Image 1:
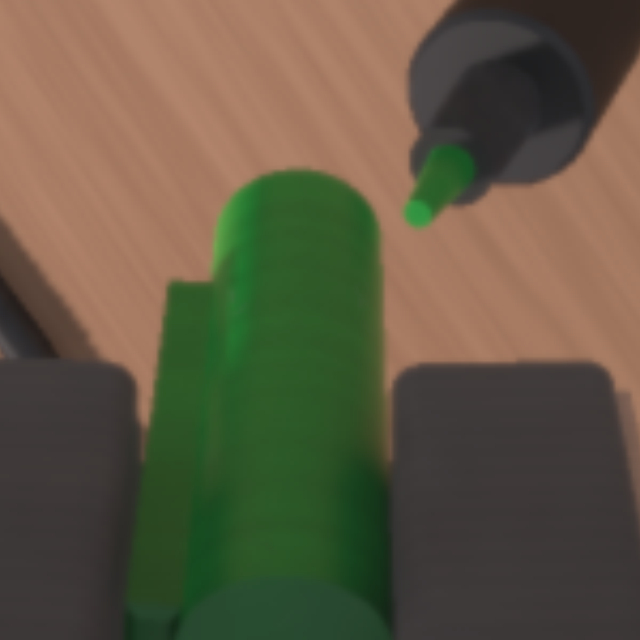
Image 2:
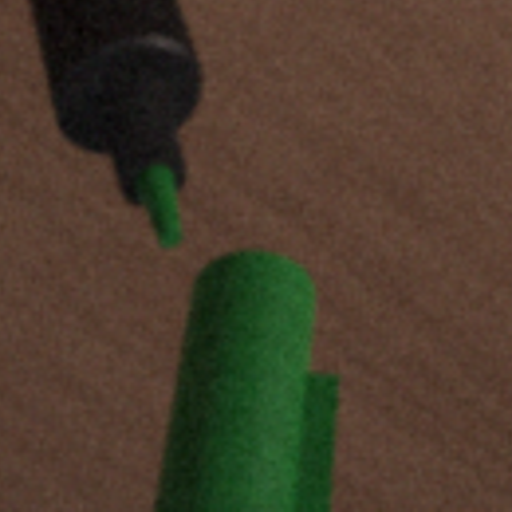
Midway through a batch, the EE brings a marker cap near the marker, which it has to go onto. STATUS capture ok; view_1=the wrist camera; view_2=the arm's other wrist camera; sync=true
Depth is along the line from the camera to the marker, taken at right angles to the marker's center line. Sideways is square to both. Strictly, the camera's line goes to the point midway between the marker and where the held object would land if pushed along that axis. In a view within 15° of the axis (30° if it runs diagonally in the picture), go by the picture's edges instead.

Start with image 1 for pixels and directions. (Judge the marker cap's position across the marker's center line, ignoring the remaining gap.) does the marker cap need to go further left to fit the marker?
no

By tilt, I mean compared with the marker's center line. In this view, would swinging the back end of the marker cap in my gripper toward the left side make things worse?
No
